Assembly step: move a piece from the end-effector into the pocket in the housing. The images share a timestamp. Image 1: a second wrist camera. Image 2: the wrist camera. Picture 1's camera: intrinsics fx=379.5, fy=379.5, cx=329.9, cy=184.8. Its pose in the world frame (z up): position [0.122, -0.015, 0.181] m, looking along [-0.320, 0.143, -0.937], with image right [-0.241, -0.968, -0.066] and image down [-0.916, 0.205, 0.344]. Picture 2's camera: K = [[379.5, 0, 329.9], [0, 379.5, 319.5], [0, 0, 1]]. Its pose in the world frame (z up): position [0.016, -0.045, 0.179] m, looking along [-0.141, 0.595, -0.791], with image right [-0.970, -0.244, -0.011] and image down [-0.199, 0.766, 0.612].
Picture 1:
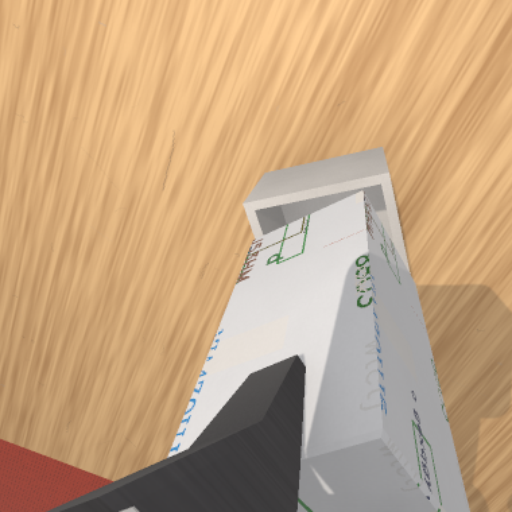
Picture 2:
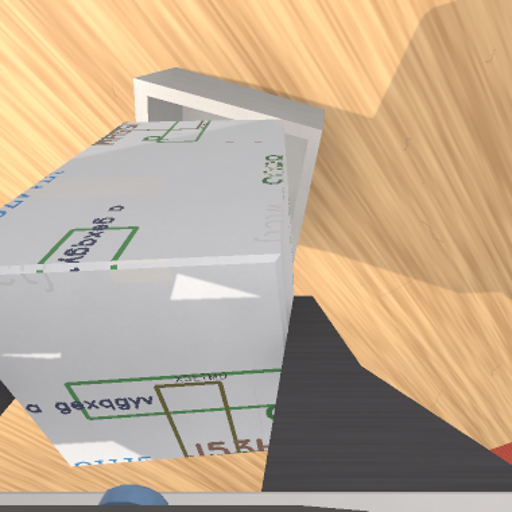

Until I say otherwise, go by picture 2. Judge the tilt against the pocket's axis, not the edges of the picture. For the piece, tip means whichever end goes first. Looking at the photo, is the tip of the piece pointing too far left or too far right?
It's pointing too far left.
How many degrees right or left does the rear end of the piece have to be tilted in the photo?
6° left.
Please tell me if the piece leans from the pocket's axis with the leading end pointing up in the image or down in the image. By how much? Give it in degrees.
up, 1°
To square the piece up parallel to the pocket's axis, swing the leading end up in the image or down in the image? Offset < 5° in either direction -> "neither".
neither
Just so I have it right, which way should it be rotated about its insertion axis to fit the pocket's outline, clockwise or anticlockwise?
Clockwise
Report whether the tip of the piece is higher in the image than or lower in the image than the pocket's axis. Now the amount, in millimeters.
higher, 2.0 mm
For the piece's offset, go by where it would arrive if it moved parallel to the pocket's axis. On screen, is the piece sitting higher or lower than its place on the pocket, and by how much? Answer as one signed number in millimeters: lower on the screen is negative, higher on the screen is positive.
+2.0 mm
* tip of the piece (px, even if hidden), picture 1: (335, 261)
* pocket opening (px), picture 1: (332, 253)
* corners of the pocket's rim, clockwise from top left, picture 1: (254, 210), (381, 184), (405, 294), (290, 313)
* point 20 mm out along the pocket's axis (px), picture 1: (328, 281)
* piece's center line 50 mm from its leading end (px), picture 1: (331, 368)
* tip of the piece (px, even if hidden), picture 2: (219, 196)
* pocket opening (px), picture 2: (223, 195)
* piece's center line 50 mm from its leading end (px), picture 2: (193, 271)
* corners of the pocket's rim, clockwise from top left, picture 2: (147, 95), (308, 139), (282, 270), (152, 242)
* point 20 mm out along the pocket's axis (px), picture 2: (209, 216)
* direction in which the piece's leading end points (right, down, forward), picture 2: [-0.09, -0.63, 0.77]
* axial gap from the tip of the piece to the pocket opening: 6.7 mm
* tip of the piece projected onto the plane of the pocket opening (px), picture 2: (224, 189)
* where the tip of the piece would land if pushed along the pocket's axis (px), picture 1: (336, 252)
